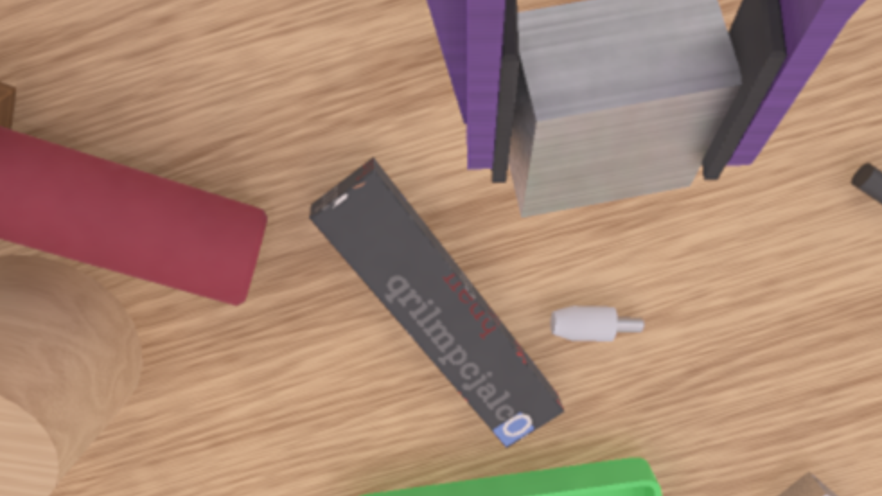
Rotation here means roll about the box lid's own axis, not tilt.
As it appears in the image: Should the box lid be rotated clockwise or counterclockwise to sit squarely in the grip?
clockwise
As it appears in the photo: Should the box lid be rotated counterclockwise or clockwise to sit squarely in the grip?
clockwise
